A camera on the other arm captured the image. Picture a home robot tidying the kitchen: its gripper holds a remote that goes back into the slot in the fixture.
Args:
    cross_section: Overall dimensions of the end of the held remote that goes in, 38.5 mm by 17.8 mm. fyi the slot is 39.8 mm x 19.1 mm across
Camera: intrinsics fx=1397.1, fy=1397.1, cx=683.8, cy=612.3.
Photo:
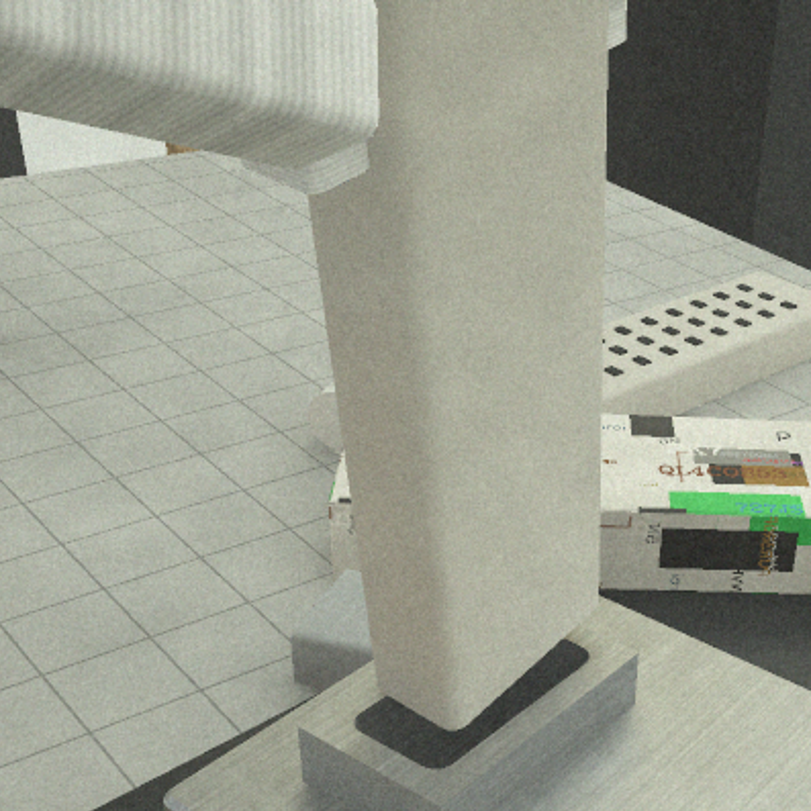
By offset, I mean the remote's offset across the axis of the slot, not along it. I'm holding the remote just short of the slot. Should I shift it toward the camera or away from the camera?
I should shift it toward the camera.

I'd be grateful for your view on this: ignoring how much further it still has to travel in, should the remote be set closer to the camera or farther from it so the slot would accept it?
closer

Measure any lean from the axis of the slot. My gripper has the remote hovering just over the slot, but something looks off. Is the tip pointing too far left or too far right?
Too far right.

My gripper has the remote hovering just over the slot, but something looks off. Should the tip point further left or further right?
Further left.

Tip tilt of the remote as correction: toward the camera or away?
As correction, the tip should be tilted 9.3° toward the camera.

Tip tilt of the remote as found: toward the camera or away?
As found, the tip is tilted 9.3° away from the camera.

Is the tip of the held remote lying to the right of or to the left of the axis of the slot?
right
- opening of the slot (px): [477, 687]
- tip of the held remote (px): [491, 642]
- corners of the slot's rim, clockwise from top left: [344, 723], [510, 612], [597, 654], [438, 775]
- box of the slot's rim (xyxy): [344, 612, 597, 775]
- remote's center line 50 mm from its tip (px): [477, 390]
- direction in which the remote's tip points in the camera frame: [-0.05, 0.72, 0.69]
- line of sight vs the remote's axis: 45.0°
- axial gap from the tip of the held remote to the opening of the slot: 4 mm
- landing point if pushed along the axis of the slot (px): [491, 659]
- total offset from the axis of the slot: 8 mm
